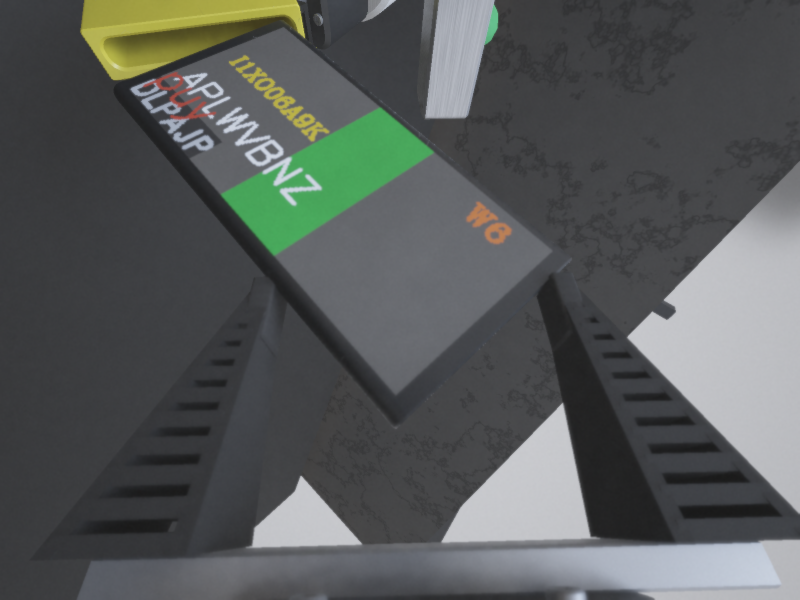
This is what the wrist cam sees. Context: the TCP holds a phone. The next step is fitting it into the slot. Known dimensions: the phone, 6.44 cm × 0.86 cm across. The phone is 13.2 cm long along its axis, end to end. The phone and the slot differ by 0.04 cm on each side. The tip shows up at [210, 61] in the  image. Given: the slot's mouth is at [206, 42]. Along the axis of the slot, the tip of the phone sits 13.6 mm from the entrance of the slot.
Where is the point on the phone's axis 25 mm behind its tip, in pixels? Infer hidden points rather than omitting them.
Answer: [250, 100]
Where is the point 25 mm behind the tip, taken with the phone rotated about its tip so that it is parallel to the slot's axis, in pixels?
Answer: [218, 102]
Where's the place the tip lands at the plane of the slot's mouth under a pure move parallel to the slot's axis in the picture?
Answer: [205, 42]
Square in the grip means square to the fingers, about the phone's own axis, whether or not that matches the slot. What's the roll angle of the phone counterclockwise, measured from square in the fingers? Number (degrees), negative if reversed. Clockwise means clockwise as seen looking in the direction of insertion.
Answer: -5
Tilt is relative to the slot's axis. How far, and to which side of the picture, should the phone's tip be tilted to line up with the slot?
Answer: 22° to the right
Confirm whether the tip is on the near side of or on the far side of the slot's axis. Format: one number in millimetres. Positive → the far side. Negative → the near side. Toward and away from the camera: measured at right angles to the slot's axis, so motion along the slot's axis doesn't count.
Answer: 0
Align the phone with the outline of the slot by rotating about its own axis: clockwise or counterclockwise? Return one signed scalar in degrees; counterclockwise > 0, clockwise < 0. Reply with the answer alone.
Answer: -1
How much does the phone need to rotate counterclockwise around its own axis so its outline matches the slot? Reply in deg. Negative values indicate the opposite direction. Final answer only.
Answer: -1
